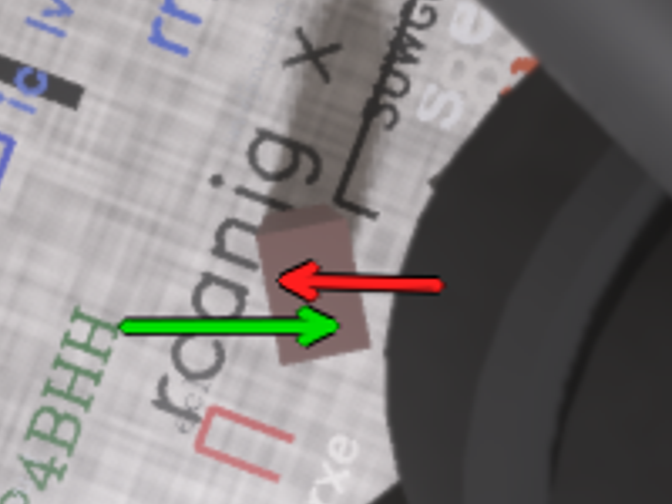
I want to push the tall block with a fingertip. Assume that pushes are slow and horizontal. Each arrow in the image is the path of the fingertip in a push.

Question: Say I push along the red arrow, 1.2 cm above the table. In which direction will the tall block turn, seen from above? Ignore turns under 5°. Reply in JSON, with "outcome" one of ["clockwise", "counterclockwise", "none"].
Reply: {"outcome": "clockwise"}
